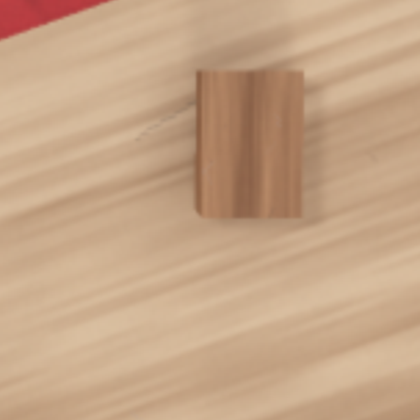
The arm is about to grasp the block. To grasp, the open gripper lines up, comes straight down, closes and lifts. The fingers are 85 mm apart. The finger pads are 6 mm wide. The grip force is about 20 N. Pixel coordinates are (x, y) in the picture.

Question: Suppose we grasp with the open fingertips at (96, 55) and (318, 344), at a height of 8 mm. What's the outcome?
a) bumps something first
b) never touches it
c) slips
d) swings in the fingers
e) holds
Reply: c
